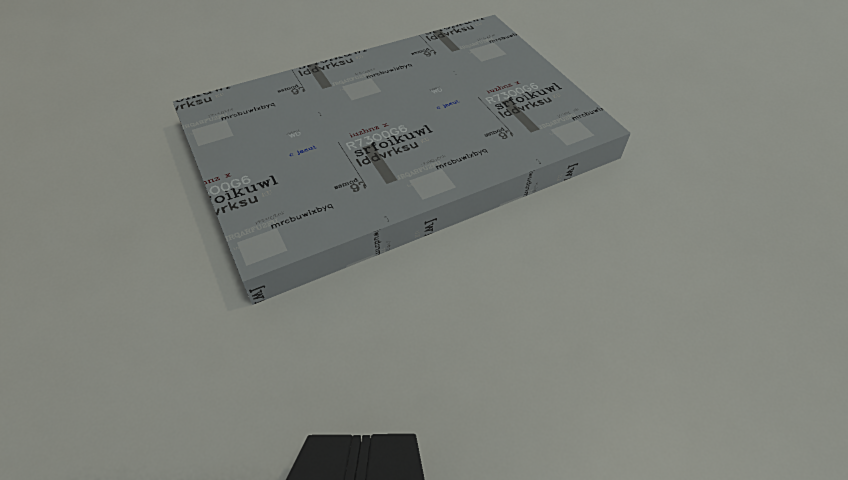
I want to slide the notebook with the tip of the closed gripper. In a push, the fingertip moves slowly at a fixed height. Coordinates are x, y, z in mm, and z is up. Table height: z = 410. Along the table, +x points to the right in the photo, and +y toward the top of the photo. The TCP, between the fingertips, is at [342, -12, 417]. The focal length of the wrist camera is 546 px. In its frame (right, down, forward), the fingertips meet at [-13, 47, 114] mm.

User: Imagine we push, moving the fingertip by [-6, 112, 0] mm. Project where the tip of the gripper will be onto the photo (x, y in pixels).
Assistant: [366, 121]

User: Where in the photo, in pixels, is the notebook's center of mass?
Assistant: [398, 130]

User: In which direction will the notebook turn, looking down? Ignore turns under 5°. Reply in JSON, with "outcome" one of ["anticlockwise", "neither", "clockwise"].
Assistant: {"outcome": "clockwise"}
